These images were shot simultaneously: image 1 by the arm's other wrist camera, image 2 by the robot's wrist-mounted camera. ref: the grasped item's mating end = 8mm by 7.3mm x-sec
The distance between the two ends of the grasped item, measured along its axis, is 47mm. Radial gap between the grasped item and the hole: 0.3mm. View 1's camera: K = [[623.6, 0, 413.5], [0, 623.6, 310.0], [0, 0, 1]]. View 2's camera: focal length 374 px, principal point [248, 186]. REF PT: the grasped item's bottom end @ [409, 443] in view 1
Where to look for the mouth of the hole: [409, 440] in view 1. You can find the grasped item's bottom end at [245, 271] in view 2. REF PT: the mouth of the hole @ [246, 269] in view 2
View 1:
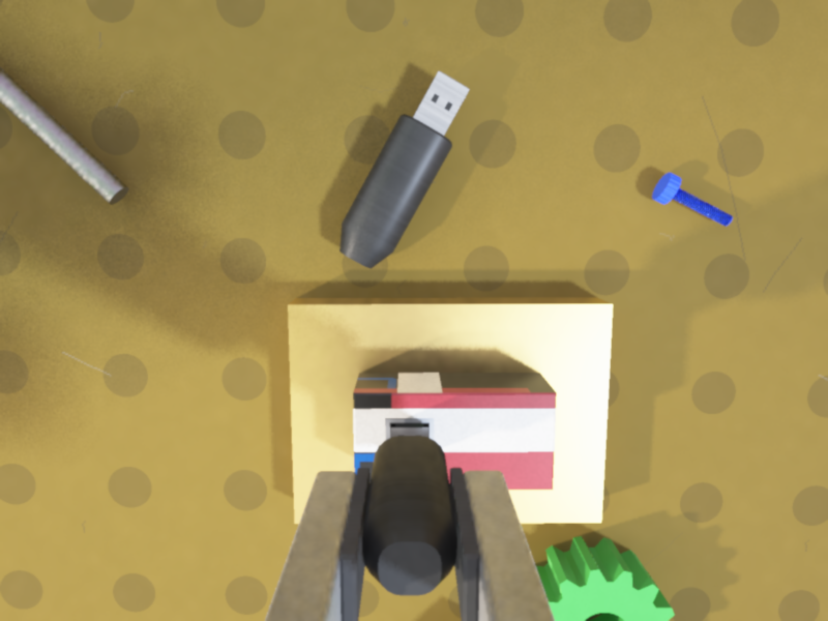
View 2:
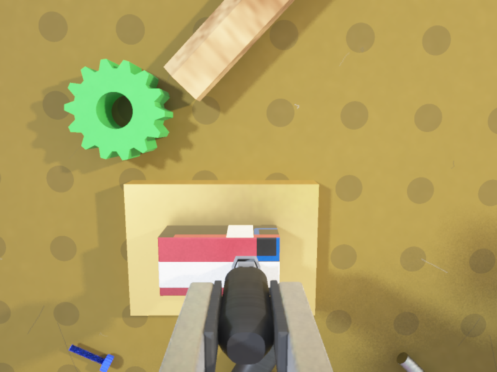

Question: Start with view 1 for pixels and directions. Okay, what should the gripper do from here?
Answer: It's lined up and straight, so guide it straight in.
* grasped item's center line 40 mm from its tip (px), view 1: [409, 542]
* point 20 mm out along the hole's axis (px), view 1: [410, 479]
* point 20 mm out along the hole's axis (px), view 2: [245, 293]
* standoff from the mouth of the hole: 2 mm
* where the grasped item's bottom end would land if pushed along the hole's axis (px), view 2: [246, 269]
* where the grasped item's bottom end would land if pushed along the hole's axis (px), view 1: [409, 440]
